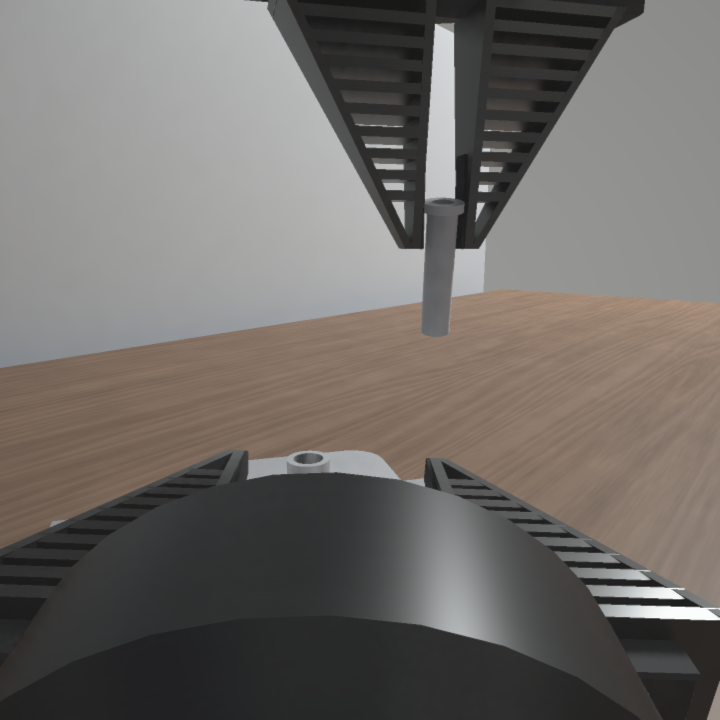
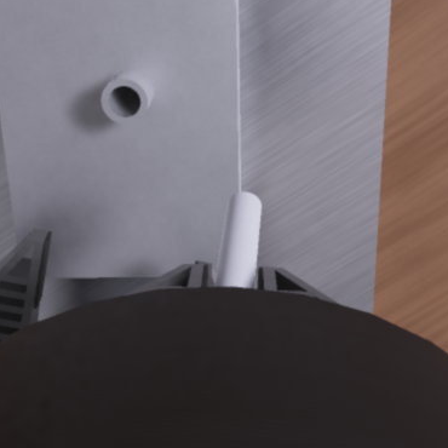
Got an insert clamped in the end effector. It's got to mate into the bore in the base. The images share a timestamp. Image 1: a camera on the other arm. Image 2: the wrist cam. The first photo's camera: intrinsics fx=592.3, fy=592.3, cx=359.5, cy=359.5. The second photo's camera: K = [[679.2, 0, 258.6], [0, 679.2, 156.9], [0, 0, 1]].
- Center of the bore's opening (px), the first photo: [308, 458]
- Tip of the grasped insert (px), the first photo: [434, 331]
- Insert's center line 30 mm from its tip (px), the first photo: [442, 209]
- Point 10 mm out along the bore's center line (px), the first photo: [307, 422]
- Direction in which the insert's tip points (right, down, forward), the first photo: [0.00, 0.89, 0.45]
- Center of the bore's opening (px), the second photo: [124, 101]
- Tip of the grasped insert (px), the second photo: [244, 205]
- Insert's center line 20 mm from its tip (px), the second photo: [236, 272]
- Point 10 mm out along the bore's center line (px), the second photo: [117, 112]
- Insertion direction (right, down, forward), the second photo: [-0.01, -0.33, 0.95]
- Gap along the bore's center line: 35.3 mm
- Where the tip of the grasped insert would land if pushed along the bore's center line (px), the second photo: [245, 151]
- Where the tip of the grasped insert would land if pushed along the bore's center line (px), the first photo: [431, 465]
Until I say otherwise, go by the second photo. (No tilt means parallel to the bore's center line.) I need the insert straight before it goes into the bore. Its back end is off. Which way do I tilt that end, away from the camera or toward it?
Toward the camera.
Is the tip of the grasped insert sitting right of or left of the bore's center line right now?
Right
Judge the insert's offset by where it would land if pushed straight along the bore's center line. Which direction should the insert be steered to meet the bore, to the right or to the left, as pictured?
It should be steered to the left.
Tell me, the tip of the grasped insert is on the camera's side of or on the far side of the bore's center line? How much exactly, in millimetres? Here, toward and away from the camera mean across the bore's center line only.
Far side, 3.0 mm
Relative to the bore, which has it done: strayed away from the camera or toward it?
away
